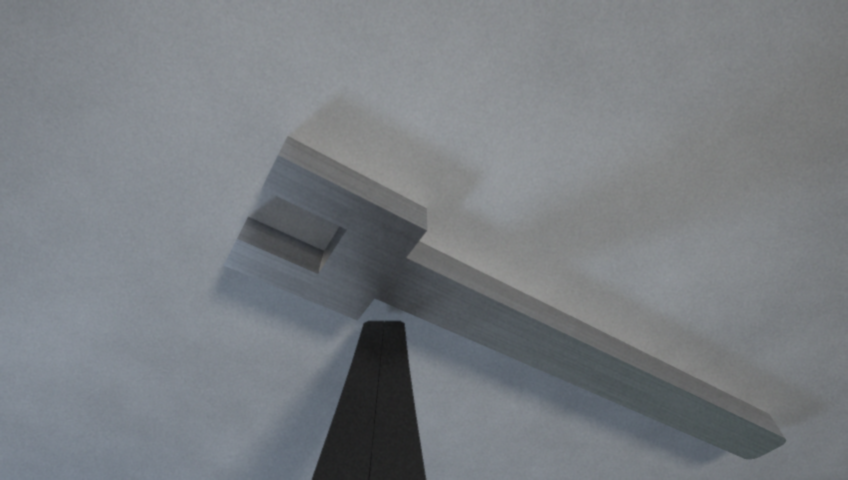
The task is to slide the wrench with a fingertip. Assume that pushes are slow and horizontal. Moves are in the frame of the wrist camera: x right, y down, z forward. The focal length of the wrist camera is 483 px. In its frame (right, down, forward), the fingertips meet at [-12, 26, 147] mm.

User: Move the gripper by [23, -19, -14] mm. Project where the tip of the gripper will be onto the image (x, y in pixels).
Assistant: [465, 265]

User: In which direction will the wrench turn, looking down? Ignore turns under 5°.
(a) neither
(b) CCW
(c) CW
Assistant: c
